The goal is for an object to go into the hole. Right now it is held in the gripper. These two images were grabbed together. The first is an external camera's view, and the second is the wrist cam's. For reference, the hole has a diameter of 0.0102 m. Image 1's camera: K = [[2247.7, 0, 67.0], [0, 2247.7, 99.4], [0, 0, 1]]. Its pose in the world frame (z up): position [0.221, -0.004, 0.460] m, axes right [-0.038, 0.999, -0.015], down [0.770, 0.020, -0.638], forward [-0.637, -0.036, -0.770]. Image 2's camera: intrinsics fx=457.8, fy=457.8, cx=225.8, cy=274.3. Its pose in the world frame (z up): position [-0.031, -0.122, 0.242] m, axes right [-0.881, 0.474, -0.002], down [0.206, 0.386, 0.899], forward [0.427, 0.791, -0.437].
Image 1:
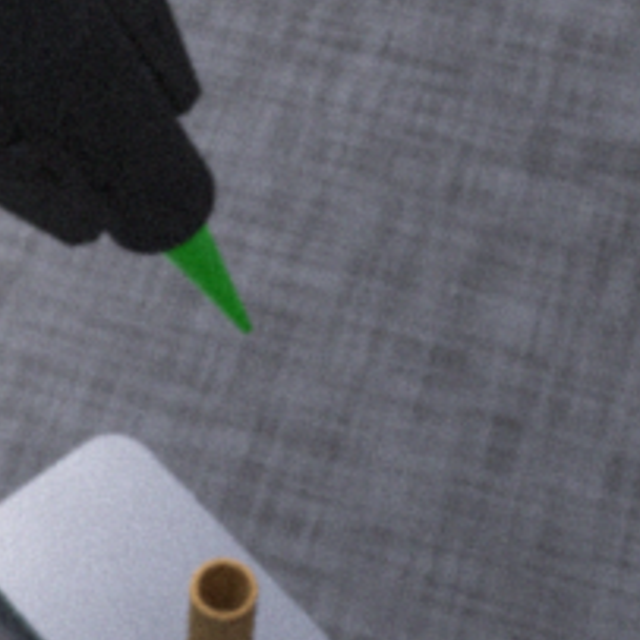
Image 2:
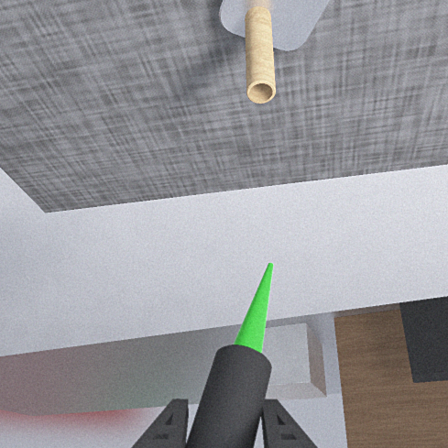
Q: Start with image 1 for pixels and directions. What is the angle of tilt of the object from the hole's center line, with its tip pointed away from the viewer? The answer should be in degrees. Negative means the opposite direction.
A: 8
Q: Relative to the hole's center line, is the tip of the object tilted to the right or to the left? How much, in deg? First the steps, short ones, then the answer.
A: Tip at [246, 328]
50 mm back along its center line: [136, 169]
If it were straight, that would be at [263, 126]
The difference has a component of 122.1 px to the left
At about 7.23 px/mm, that's 122.1 / 7.23 = 16.9 mm
Its tail end leans asin(16.9 / 50) = 20° that way, so its tip points to the right
=> right, 20°
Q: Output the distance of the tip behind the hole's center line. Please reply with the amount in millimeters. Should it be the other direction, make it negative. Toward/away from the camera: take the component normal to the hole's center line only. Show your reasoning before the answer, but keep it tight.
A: Image 1: tip at [246, 328], hole at [224, 588]
Image 2: tip at [270, 264], hole at [261, 92]
Let g be the gap along the axis, d the offset away from image 1's camera, and s the offset to the right in image 1
s ≈ 0.1 mm
In image 1 it looks 39.7 mm out along the axis: 0.46 g + 0.89 d = 39.7
In image 2 it looks 56.9 mm out along the axis: 0.68 g - 0.23 d + 0.7 s = 56.9
Solving: g = 84.0 mm, d = 1.2 mm
=> 1.2
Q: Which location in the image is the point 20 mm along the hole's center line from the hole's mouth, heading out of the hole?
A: [228, 534]
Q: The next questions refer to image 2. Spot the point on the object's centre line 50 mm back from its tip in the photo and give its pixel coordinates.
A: [235, 389]
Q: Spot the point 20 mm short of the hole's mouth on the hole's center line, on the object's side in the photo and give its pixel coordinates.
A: [262, 127]
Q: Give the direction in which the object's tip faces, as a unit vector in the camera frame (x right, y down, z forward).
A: [0.26, -0.73, 0.64]
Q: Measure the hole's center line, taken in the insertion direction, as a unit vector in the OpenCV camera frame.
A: [0.00, -0.90, 0.44]
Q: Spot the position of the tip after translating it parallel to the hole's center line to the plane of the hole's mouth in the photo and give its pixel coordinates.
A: [263, 92]
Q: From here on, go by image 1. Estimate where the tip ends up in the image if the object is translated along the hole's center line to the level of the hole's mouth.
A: [225, 583]
